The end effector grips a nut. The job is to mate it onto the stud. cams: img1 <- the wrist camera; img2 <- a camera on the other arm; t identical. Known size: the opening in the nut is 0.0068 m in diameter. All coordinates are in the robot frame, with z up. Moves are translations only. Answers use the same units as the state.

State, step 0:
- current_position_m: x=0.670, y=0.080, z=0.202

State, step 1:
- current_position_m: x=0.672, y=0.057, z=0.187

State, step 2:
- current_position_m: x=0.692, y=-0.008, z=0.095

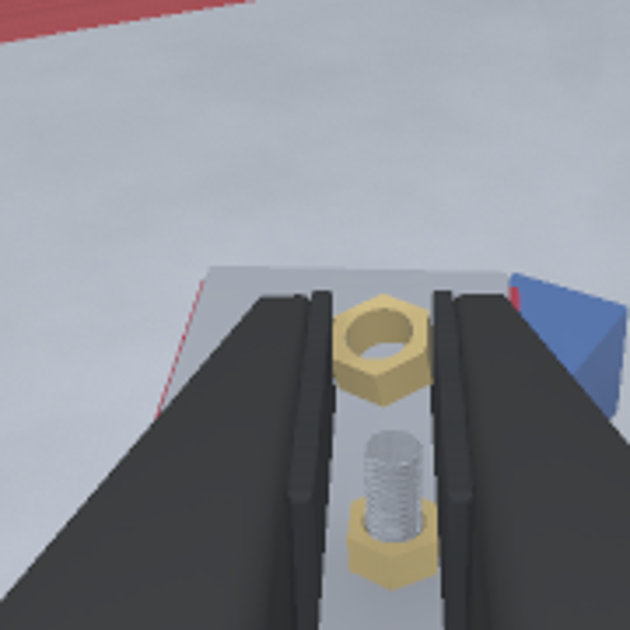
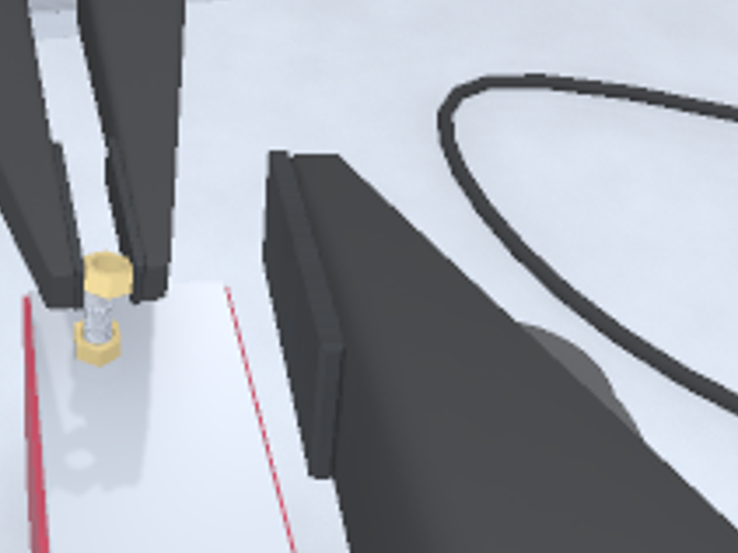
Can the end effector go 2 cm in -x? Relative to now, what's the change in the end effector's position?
x=-0.020, y=0.000, z=0.000
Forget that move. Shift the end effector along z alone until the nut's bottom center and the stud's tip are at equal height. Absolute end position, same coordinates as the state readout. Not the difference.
x=0.692, y=-0.008, z=0.088
